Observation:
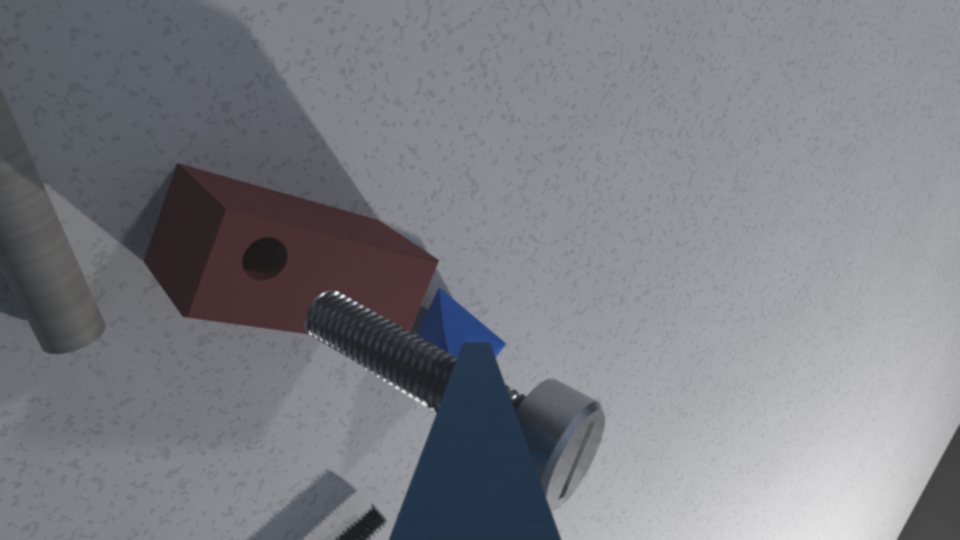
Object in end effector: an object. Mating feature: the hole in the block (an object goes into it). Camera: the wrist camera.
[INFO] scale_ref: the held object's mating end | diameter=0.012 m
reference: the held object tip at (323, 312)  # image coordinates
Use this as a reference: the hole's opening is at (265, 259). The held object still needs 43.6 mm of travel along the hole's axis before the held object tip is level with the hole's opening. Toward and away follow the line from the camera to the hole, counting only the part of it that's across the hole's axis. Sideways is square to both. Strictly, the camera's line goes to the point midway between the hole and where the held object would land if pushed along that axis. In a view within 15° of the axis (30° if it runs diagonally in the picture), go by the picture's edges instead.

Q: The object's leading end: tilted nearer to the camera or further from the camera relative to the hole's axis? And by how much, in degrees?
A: 14° nearer
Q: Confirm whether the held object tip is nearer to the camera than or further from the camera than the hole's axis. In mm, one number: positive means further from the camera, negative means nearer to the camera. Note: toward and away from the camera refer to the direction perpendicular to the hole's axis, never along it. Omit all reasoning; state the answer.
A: -5.9
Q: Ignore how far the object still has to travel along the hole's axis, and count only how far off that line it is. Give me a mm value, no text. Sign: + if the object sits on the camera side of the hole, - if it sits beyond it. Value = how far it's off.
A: 5.9
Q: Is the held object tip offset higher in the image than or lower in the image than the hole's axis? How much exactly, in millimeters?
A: 0.3 mm higher
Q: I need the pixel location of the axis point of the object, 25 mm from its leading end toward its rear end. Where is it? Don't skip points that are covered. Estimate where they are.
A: (403, 359)
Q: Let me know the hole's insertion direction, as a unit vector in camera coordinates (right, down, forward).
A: [-0.59, -0.38, 0.71]
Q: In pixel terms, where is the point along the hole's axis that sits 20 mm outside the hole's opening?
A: (295, 287)
